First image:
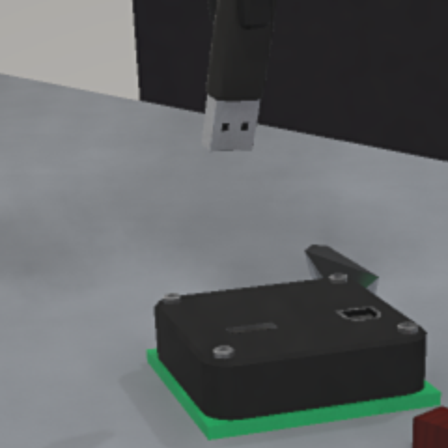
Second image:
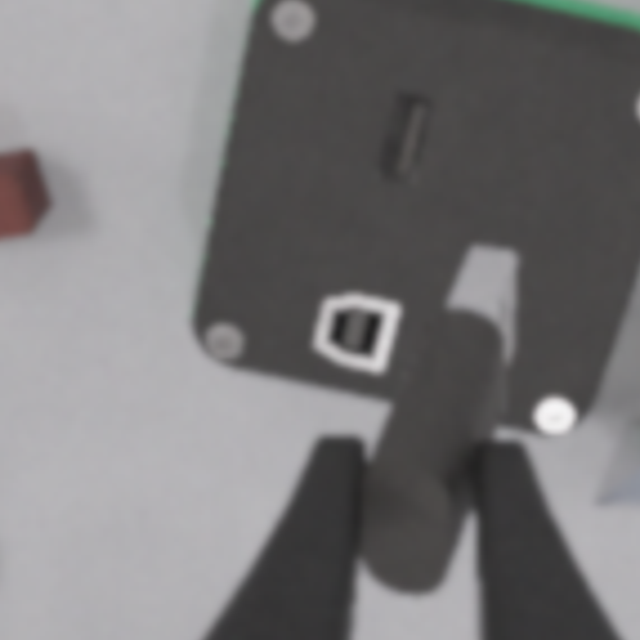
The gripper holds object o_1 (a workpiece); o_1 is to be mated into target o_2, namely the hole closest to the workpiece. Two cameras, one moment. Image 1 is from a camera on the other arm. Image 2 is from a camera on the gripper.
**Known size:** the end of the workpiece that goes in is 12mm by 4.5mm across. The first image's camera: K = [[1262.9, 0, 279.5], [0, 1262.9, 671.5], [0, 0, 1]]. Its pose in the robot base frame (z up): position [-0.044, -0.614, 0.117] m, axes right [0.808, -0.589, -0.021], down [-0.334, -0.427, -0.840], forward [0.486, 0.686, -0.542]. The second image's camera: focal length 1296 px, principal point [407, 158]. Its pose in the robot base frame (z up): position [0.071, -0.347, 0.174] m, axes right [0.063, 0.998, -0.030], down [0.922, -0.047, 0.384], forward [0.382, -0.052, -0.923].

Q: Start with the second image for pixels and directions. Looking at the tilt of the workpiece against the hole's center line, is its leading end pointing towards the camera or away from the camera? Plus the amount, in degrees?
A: towards, 4°

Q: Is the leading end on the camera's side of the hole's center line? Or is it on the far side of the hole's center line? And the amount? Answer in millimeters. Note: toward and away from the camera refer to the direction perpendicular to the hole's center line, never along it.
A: far side, 0.8 mm

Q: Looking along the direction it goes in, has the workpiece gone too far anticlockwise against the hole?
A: Yes

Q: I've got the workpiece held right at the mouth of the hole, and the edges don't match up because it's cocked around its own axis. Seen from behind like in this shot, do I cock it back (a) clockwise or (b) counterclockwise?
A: a

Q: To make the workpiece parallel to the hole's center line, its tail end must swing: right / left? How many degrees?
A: right, 13°

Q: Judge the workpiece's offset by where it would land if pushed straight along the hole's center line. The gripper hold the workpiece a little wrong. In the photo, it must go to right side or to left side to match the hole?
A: Left side

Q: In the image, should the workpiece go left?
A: Yes
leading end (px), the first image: [227, 147]
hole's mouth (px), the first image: [252, 328]
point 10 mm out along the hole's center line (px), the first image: [250, 287]
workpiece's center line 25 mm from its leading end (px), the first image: [242, 36]
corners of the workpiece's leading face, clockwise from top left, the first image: [200, 144], [244, 142], [253, 150], [209, 152]
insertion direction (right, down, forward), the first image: [0.02, 0.84, 0.54]
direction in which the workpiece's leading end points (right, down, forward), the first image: [-0.17, 0.74, 0.66]
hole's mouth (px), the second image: [404, 139]
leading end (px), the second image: [492, 299]
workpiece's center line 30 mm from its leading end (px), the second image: [416, 497]
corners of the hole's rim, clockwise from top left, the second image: [396, 91], [434, 100], [411, 186], [375, 178]
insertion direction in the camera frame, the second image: [0.03, -0.38, 0.92]
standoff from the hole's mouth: 41.0 mm
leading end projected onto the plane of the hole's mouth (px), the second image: [482, 146]
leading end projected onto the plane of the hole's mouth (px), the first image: [234, 317]
